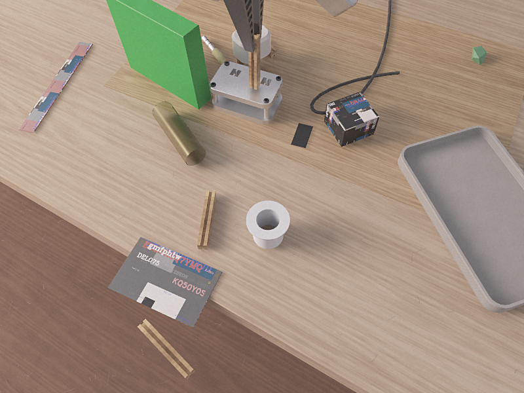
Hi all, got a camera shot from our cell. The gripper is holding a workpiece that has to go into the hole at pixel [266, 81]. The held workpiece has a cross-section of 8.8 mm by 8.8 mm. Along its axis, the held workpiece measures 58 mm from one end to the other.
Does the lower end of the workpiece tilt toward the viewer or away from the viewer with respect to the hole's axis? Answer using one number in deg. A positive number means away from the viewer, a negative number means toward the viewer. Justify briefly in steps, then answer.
Lower end at (254, 86)
30 mm back along its center line: (254, 61)
If it were straight, that would be at (253, 64)
The difference has a component of 2.8 px away from the viewer
At about 0.71 px/mm, that's 2.8 / 0.71 = 3.9 mm
Its back end leans asin(3.9 / 30) = 7° that way, so its lower end points toward the viewer
Final answer: -7
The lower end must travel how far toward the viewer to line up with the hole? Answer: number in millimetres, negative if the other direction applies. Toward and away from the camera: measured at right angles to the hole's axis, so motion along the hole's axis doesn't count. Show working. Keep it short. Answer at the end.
Lower end at (254, 86), hole at (266, 81)
Gap along the axis ≈ 2.9 mm
Pushed straight in, it lands at (254, 88)
Its miss has a component of 6.5 px toward the viewer
Scale that way ≈ 0.69 px/mm
Offset = 6.5 / 0.69 = 9.4 mm
Final answer: -9.4
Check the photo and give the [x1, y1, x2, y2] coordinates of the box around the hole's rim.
[260, 77, 272, 85]
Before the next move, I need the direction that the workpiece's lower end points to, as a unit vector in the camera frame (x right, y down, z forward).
[-0.01, 0.62, 0.78]
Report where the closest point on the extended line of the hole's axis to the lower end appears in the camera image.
(266, 79)
